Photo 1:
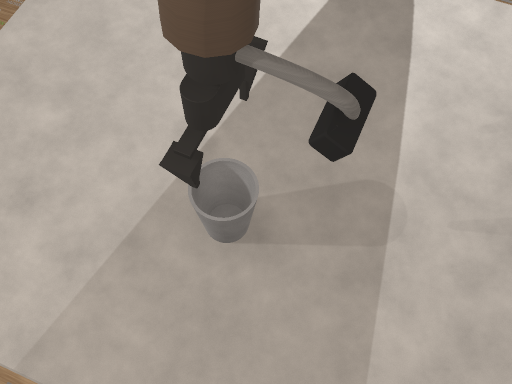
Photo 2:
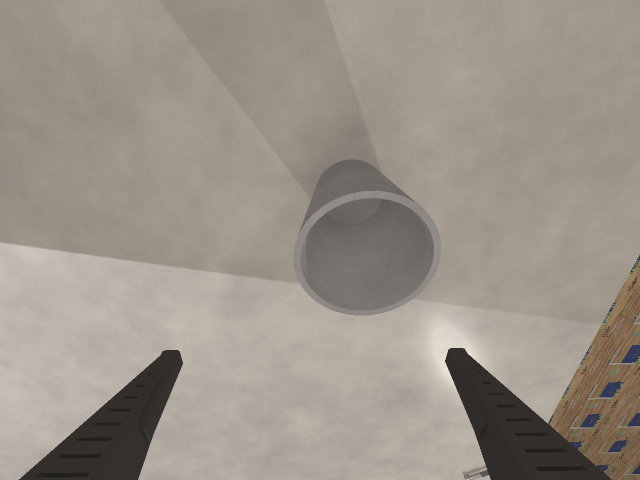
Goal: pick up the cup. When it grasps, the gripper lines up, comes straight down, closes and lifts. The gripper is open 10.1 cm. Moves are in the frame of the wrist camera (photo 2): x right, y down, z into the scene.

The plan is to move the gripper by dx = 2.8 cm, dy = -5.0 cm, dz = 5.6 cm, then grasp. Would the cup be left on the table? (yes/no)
no

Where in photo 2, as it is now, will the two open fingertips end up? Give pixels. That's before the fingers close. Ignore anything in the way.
(275, 228) and (458, 228)

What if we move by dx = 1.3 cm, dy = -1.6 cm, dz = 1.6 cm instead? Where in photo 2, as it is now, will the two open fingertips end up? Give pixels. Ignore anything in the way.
(228, 306) and (462, 305)

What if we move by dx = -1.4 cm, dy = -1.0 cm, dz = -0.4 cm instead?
(140, 332) and (413, 330)

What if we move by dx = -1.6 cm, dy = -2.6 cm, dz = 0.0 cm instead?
(139, 287) and (404, 286)
